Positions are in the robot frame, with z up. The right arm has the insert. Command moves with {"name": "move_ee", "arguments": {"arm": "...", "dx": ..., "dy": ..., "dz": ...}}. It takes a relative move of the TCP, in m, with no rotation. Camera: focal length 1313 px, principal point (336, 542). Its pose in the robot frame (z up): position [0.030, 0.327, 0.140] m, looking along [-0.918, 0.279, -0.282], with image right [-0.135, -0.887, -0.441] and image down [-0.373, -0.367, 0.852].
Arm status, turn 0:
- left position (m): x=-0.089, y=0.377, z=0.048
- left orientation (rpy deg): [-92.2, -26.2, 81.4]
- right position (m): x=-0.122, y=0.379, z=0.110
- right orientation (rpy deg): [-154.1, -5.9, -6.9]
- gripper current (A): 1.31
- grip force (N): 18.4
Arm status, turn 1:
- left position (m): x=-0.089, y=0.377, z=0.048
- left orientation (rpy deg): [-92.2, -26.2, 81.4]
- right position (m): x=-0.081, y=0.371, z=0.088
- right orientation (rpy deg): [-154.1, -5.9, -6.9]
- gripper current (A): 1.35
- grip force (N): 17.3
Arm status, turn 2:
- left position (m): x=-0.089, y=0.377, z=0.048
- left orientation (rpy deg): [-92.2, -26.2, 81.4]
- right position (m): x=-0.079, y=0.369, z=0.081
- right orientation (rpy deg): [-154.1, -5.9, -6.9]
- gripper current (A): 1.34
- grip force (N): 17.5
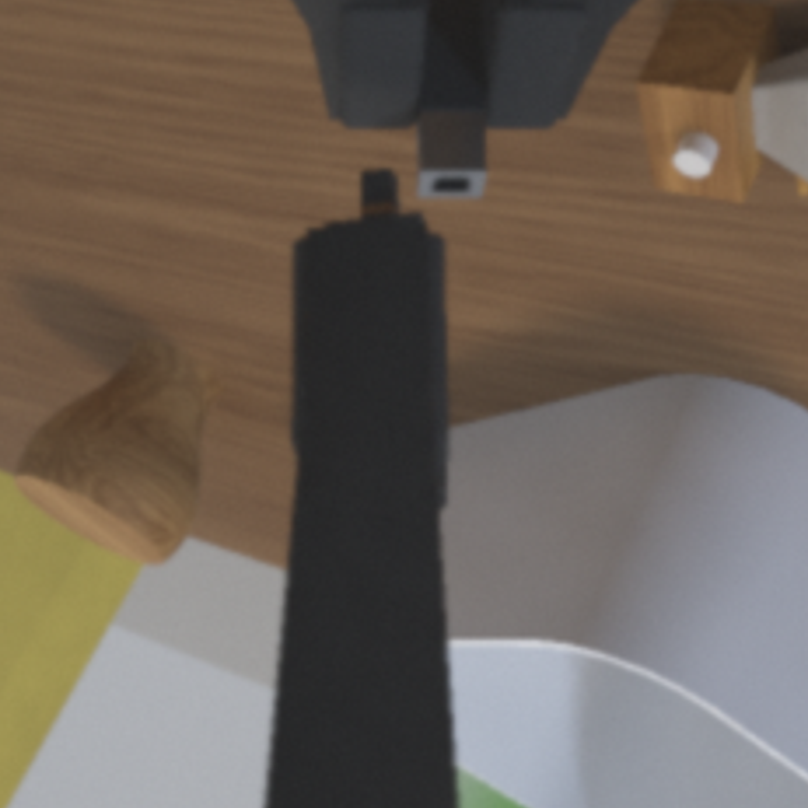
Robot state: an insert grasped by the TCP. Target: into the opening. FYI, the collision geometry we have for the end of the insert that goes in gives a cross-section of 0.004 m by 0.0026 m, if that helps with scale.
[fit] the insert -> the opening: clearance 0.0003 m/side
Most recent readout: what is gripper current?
1.34 A

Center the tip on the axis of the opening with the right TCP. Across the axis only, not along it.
{"name": "move_ee", "arguments": {"arm": "right", "dx": -0.012, "dy": -0.005, "dz": -0.004}}
